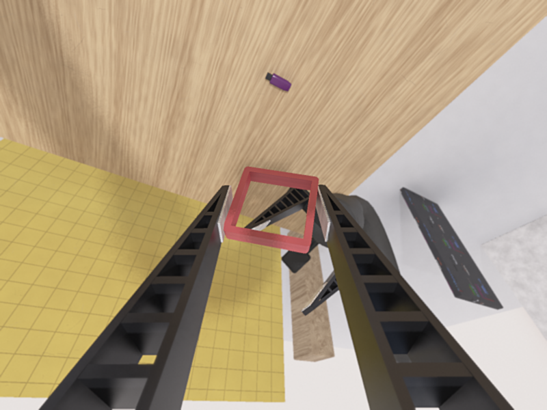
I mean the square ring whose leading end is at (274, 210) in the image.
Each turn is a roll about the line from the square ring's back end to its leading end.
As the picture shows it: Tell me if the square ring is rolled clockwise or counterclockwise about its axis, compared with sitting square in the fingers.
clockwise
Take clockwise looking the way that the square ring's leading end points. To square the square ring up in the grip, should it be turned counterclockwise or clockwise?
counterclockwise
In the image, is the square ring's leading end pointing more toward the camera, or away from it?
away
